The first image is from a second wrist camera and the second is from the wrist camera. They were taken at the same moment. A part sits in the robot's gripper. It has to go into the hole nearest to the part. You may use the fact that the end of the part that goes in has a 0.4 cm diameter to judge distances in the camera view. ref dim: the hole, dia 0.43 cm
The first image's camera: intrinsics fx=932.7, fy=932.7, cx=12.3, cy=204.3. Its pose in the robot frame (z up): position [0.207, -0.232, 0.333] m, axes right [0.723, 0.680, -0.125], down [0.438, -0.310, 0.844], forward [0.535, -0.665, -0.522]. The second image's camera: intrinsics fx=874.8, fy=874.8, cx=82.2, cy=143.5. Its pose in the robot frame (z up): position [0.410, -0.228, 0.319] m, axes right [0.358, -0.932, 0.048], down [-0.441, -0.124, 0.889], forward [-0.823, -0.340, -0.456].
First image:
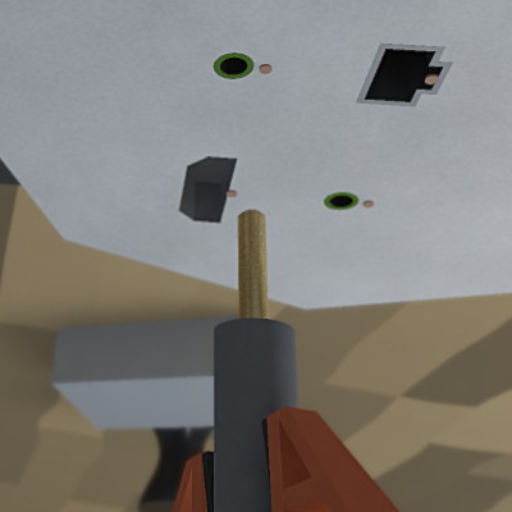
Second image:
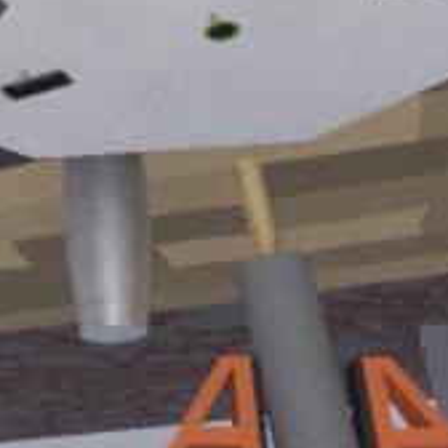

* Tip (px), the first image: (251, 213)
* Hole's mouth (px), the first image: (233, 66)
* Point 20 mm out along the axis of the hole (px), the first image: (233, 169)
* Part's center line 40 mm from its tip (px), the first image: (257, 498)
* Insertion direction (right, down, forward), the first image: [0.13, -0.84, 0.52]
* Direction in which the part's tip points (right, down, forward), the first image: [0.10, -0.89, 0.45]
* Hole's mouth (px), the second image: (222, 31)
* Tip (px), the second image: (245, 160)
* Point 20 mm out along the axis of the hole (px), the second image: (236, 132)
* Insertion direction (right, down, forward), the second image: [-0.05, -0.89, 0.46]
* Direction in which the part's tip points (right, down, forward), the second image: [-0.12, -0.85, 0.51]
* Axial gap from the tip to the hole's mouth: 27 mm
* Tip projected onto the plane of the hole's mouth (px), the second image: (224, 21)
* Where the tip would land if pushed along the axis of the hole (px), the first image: (250, 72)

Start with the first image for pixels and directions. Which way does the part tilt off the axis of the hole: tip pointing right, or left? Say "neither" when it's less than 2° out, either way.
neither

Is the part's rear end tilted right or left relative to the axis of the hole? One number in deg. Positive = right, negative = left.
1

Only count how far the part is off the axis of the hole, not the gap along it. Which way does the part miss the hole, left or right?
right

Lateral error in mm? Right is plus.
3 mm

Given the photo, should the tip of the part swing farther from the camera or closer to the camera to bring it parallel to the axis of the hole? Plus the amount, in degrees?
Farther, 5°

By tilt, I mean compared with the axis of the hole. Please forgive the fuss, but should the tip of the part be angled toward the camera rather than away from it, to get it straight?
No

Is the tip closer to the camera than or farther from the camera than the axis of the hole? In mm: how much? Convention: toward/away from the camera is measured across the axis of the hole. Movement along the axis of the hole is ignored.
Farther, 2 mm
